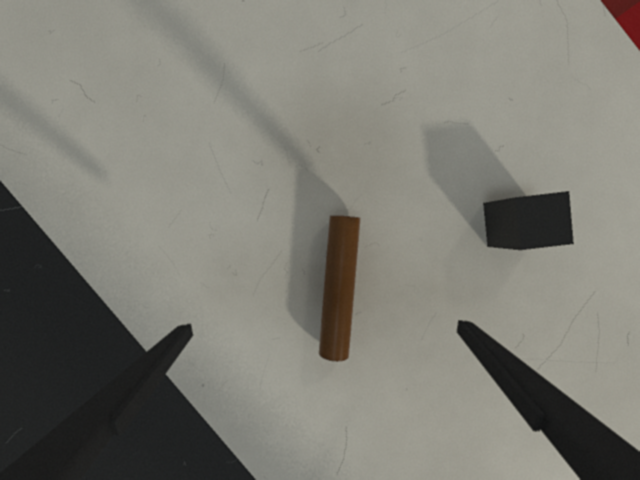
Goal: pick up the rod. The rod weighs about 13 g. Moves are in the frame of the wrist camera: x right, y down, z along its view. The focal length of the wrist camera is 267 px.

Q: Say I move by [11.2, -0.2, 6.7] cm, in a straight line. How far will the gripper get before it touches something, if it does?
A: About 6.1 cm

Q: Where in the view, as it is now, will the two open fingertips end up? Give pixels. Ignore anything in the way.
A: [415, 291] and [577, 289]

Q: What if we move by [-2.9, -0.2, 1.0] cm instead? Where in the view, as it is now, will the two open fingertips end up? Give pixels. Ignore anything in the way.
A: [137, 315] and [377, 312]

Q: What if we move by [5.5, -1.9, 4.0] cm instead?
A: [329, 269] and [520, 266]
